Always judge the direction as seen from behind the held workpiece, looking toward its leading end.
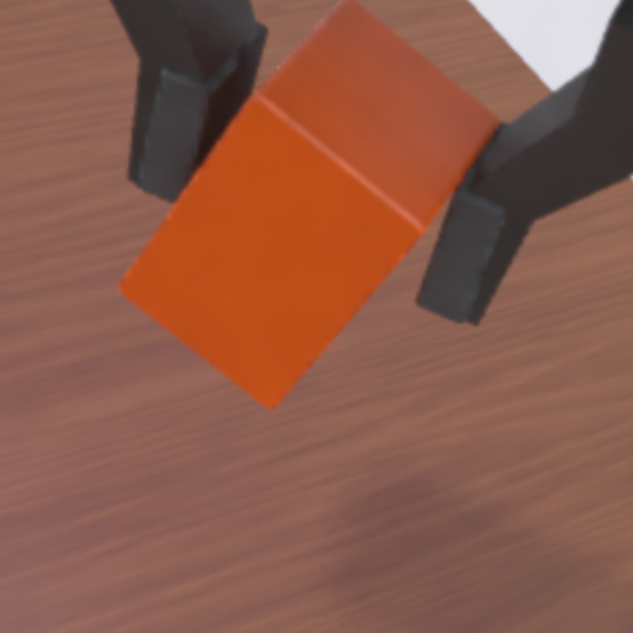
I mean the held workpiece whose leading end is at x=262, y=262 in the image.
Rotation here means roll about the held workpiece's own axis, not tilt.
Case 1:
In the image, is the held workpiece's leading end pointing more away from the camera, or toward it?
Toward

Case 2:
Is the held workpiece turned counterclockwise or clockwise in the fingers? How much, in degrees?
Counterclockwise, 18°
